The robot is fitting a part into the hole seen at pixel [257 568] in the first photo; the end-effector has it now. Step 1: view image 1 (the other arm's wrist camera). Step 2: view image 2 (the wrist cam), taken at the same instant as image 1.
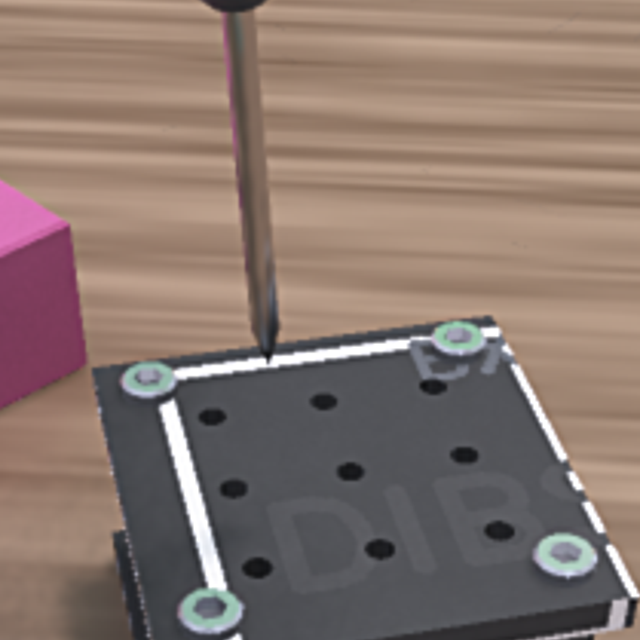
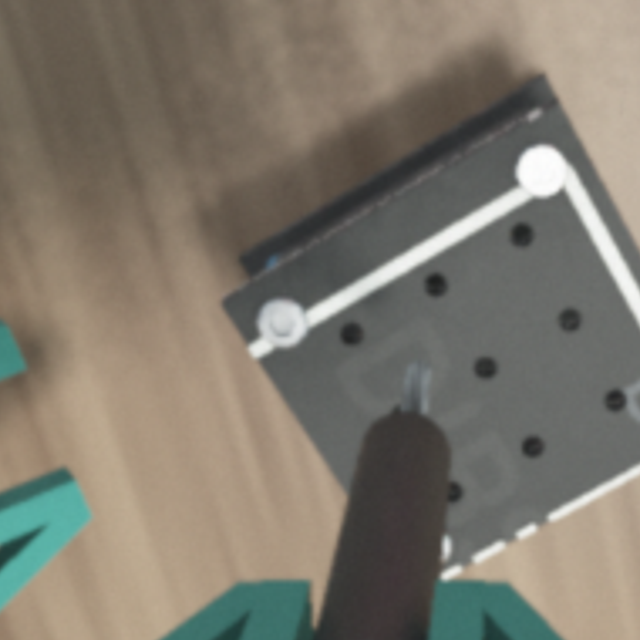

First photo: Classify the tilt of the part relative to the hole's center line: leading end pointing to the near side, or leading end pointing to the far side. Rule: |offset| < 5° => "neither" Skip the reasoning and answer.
neither
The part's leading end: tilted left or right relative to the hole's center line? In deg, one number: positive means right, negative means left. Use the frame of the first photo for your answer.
3
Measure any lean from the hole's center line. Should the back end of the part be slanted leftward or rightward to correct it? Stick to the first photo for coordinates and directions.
It should be slanted rightward.
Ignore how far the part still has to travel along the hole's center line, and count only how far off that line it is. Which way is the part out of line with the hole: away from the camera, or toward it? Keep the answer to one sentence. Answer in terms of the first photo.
It is out of line away from the camera.
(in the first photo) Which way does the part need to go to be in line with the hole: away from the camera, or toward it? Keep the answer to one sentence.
It needs to go toward the camera.
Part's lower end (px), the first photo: (268, 364)
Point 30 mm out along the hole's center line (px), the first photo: (247, 289)
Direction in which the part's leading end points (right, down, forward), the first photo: [0.05, 0.64, 0.77]
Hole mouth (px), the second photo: (351, 334)
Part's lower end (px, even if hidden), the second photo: (420, 363)
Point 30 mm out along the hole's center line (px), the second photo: (341, 410)
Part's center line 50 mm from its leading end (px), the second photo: (397, 507)
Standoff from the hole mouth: 17 mm
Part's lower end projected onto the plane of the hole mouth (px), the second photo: (420, 323)
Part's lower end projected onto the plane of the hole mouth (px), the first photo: (272, 510)
